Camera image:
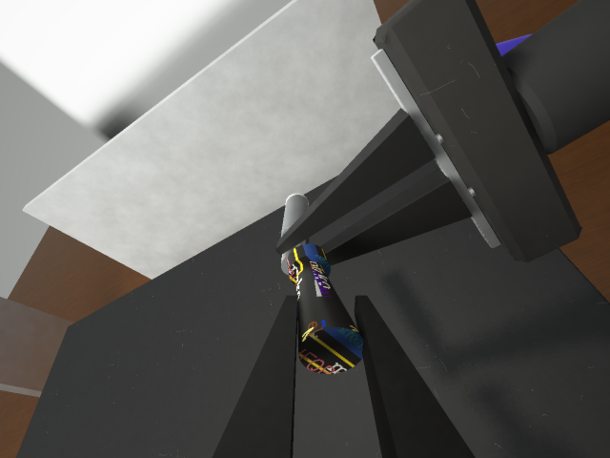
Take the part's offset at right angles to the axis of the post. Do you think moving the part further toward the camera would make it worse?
Yes

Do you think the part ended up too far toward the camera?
Yes

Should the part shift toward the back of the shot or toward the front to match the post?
Toward the back

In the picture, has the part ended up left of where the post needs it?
No

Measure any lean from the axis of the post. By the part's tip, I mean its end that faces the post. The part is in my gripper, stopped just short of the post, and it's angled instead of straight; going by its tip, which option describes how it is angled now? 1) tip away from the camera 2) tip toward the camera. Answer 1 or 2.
2

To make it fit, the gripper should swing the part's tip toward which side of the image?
Right
